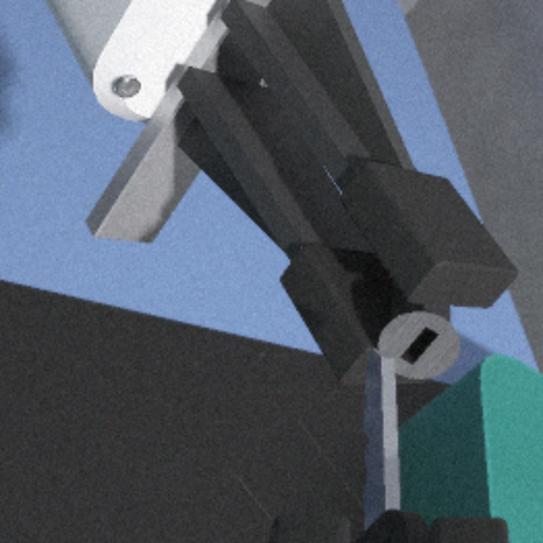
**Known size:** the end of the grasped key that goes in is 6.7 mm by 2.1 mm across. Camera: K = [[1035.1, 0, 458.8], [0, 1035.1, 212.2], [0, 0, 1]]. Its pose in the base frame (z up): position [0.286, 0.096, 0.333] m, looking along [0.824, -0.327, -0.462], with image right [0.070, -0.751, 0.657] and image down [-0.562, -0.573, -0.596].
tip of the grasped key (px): (377, 354)
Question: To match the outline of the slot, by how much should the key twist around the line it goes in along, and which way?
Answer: Clockwise, 7°.
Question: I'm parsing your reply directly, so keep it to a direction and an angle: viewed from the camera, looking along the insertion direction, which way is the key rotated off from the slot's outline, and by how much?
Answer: counterclockwise 7°
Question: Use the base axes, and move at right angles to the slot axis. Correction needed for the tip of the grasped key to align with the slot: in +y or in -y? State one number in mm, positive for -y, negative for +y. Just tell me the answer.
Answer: +7.1
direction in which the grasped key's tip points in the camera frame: [-0.08, -0.71, 0.70]
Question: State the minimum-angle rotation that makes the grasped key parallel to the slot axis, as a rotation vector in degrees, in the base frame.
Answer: [-2, 11, -14]
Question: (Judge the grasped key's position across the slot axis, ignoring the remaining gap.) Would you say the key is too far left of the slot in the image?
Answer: Yes
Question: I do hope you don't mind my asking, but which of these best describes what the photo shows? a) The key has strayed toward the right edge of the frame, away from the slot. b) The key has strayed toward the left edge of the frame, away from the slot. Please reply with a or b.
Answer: b
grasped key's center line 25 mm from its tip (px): (380, 509)
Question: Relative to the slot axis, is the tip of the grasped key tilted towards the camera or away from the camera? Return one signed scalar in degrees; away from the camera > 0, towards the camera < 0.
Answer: -17
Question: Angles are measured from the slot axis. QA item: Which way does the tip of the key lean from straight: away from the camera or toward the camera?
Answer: The tip leans 17° toward the camera.
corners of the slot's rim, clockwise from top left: (425, 326), (439, 334), (413, 364), (399, 357)
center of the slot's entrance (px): (419, 345)
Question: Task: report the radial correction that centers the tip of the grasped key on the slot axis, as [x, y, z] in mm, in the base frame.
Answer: [0.2, -7.1, 1.1]
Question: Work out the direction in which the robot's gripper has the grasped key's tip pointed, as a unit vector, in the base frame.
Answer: [0.97, 0.24, 0.06]
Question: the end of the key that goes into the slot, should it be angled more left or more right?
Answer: right
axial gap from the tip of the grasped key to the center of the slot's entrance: 7.4 mm
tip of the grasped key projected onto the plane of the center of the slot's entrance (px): (379, 325)
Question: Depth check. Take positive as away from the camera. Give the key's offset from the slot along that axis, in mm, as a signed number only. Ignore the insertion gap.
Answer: -3.5
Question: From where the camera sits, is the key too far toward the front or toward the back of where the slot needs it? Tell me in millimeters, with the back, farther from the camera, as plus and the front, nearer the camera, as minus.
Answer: -3.5 mm
